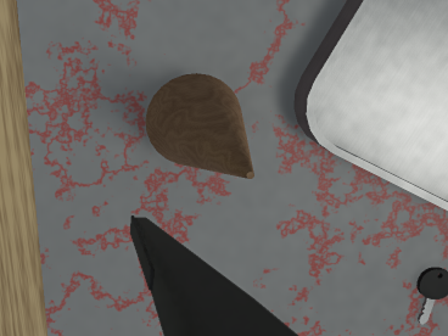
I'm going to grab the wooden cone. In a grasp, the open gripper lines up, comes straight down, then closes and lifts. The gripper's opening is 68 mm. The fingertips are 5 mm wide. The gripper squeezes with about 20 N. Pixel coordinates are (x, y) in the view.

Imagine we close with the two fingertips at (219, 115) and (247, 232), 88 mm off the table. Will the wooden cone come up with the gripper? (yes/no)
no
